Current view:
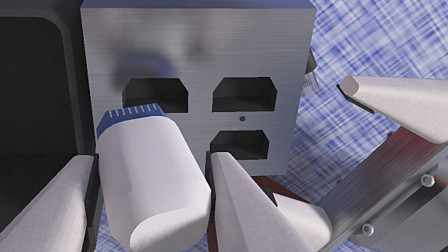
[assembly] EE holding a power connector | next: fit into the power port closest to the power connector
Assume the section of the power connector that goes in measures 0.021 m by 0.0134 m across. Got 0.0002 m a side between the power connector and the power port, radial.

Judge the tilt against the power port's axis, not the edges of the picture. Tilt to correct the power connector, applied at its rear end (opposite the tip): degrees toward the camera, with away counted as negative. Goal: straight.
-6.3°
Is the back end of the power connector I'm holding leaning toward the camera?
Yes.
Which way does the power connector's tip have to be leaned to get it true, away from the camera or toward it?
Toward
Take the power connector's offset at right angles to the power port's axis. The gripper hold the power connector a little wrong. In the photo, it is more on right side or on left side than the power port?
Left side
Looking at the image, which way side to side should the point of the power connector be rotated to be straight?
Right
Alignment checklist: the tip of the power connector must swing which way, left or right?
right
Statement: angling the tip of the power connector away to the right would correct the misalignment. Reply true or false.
true
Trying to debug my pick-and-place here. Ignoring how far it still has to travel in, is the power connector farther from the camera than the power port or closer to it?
Farther
